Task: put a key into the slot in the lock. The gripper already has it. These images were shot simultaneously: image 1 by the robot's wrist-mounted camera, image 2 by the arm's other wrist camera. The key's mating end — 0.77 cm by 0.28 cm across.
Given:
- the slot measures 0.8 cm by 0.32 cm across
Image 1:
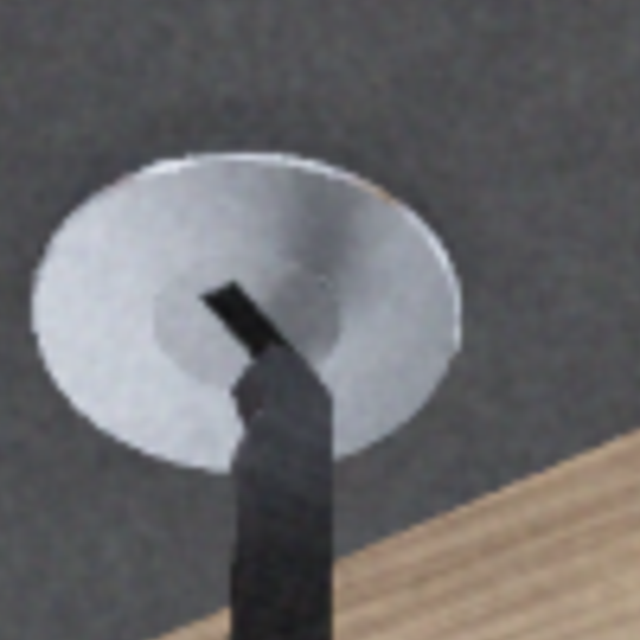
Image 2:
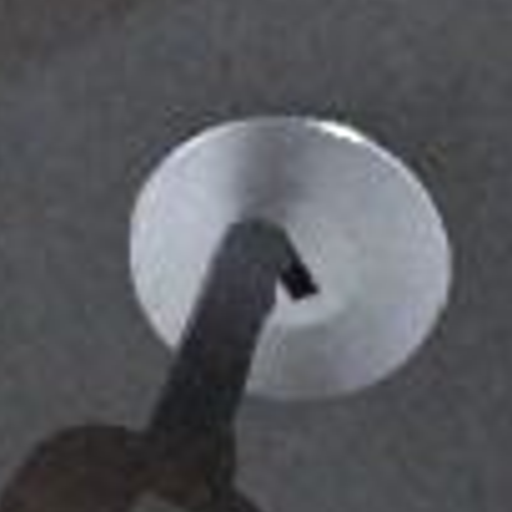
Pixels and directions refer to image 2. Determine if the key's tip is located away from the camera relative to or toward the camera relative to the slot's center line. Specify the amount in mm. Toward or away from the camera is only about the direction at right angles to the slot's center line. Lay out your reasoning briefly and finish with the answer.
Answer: Image 2: tip at (264,235), slot at (287,264)
Image 1: tip at (278,361), slot at (247,322)
Let g be the gap along the axis, d the offset away from image 2's camera, and s the offset to the right in image 2
s ≈ -2.8 mm
In image 2 it looks -2.1 mm out along the axis: 0.6 g + 0.8 d + 0.01 s = -2.1
In image 1 it looks 2.5 mm out along the axis: 0.7 g - 0.71 d - 0.04 s = 2.5
Solving: g = 0.4 mm, d = -2.9 mm
=> toward, 2.9 mm

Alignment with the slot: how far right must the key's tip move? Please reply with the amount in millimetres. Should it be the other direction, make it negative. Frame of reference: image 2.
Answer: 2.8

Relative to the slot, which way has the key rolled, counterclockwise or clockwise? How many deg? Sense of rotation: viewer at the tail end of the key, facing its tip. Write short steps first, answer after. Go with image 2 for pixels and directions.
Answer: Across its tip, its midline runs from (253,228) to (274,241)
Matched to the slot, that would run from (258,225) to (270,244)
So it's rolled about 30° counterclockwise
=> counterclockwise, 30 degrees

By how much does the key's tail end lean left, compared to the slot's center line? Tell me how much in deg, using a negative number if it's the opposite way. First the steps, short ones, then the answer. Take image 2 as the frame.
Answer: Tip at (264,235)
30 mm back along its center line: (185,468)
If it were straight, that would be at (205,467)
The difference has a component of 19.9 px left
At about 12.62 px/mm, that's 19.9 / 12.62 = 1.6 mm
Its tail end leans asin(1.6 / 30) = 3° that way, so its tip points right
=> 3
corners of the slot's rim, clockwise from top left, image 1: (198,295), (235,278), (295,349), (258,366)
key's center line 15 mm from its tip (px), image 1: (273,524)
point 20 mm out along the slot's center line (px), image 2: (253,412)
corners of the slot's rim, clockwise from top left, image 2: (252,237), (280,224), (321,291), (293,303)
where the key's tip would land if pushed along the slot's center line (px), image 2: (264,232)
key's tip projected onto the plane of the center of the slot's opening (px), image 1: (279,356)
